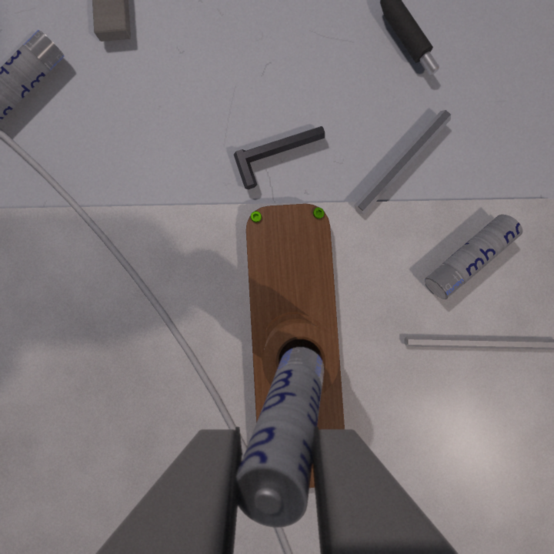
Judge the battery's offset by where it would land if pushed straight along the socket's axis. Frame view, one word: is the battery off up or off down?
down
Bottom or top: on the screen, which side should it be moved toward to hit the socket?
top
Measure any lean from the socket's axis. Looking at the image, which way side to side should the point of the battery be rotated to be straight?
Left
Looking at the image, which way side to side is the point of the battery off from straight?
Right
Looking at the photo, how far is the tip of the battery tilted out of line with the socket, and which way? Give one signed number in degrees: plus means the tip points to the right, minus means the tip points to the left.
11°
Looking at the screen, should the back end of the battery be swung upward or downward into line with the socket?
upward
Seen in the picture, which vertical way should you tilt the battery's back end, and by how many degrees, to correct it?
Up, 17°
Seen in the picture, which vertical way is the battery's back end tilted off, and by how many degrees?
Down, 17°
